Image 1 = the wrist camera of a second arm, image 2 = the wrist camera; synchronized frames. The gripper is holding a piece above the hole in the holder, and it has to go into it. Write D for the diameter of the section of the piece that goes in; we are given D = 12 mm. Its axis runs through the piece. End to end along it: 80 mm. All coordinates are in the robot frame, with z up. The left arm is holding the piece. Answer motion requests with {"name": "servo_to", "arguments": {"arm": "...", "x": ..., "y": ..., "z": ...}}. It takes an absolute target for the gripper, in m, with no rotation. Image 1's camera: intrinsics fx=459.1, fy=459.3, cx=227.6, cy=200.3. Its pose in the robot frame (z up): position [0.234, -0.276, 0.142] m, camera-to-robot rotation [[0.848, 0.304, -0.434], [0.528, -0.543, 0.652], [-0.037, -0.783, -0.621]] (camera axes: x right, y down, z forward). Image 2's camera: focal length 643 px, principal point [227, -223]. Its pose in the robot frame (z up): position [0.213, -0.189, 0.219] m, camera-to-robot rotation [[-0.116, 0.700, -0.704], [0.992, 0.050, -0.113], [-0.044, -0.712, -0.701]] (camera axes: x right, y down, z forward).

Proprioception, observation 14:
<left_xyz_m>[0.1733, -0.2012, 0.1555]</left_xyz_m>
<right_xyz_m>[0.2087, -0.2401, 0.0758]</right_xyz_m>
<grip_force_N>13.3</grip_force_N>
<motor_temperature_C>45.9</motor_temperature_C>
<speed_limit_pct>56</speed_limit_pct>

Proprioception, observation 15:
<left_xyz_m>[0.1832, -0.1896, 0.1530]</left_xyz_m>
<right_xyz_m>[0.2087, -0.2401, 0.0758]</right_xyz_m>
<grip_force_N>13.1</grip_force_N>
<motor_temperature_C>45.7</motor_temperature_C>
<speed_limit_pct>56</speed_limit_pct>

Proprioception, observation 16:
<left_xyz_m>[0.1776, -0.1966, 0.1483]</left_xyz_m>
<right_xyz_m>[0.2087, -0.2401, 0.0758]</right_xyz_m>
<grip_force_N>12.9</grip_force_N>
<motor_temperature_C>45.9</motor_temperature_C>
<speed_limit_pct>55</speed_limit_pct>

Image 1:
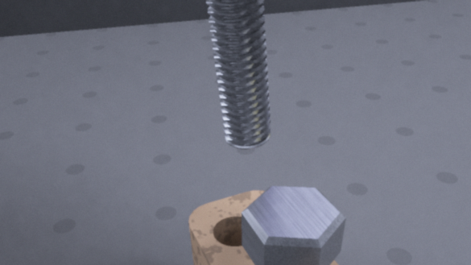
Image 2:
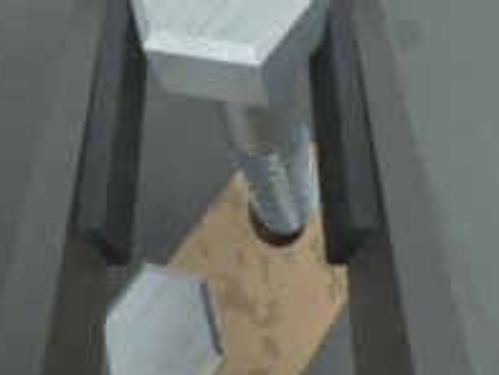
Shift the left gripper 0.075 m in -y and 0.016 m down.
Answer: {"name": "servo_to", "arguments": {"arm": "left", "x": 0.1776, "y": -0.2716, "z": 0.1323}}
